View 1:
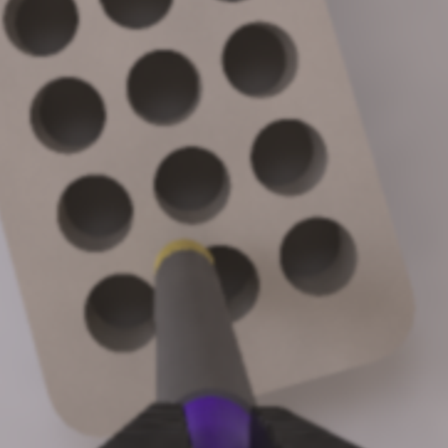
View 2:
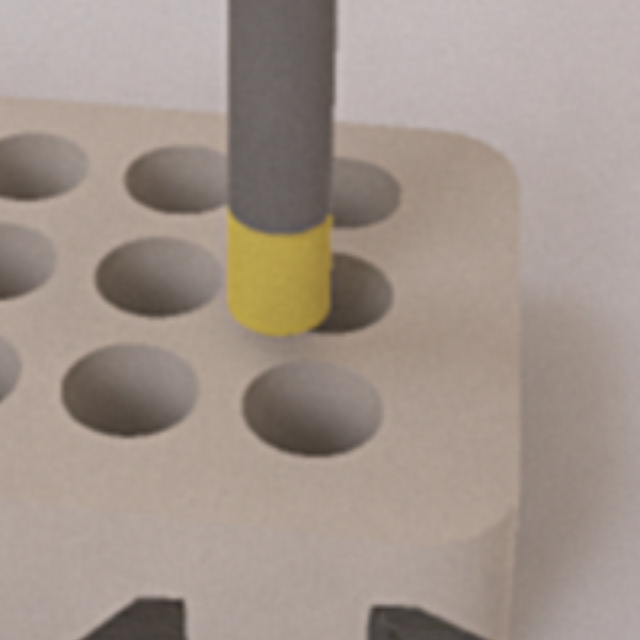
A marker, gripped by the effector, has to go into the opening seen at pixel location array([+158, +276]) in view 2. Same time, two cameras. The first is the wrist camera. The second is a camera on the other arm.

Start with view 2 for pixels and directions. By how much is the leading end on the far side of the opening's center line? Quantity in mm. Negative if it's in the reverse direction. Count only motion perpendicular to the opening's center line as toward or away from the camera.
-7.7
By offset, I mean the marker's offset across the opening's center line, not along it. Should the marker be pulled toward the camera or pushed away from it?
pushed
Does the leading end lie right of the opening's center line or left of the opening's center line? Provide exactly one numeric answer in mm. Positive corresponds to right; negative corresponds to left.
+13.5
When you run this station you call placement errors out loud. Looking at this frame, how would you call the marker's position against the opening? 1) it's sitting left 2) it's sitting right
2
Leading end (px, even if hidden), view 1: (184,268)
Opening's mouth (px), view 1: (192,185)
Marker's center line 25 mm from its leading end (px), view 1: (187,291)
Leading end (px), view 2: (278,309)
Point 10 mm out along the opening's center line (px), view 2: (157,205)
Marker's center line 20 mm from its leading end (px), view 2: (280,160)
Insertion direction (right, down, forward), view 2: [0.02, 0.90, 0.44]
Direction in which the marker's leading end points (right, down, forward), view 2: [0.02, 0.90, 0.44]
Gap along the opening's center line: 1.5 mm
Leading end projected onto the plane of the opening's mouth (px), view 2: (278,320)
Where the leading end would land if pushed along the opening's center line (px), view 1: (184,267)
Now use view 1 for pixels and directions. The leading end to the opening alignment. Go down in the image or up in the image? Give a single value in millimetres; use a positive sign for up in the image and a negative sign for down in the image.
+15.5
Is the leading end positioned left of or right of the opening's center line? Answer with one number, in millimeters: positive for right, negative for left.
-1.6
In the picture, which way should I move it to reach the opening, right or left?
right
